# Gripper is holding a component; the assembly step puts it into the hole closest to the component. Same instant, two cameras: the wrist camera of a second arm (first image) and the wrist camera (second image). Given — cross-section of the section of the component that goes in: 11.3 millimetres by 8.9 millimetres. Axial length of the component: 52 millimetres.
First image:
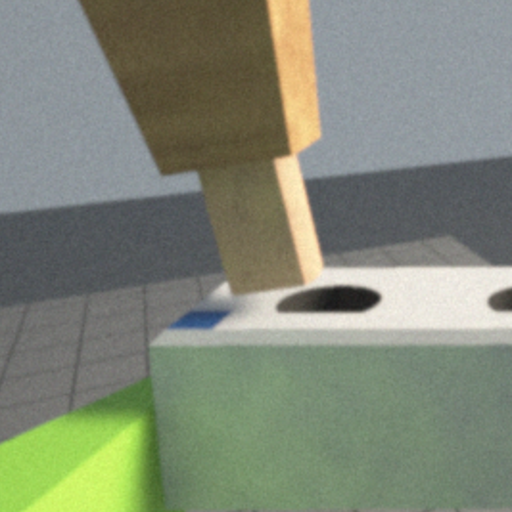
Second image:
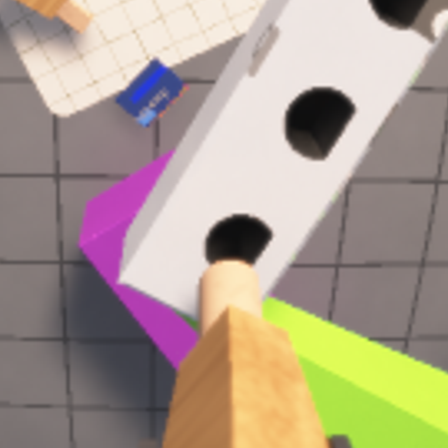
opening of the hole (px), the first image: (329,301)
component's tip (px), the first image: (278,281)
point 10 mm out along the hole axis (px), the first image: (325,226)
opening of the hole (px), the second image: (240,247)
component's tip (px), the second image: (229,284)
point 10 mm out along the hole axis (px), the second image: (244,274)
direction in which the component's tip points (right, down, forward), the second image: [0.04, -0.53, 0.85]
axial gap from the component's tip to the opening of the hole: 3 mm
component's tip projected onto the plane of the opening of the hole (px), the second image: (228,276)
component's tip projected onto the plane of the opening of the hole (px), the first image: (279,305)
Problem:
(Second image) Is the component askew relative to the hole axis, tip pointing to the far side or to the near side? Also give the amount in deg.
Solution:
9.3° to the near side
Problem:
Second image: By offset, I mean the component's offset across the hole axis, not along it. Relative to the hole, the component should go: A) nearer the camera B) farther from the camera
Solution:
A
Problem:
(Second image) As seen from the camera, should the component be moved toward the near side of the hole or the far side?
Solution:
near
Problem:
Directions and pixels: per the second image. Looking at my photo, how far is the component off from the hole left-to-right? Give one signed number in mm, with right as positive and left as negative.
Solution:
-3 mm
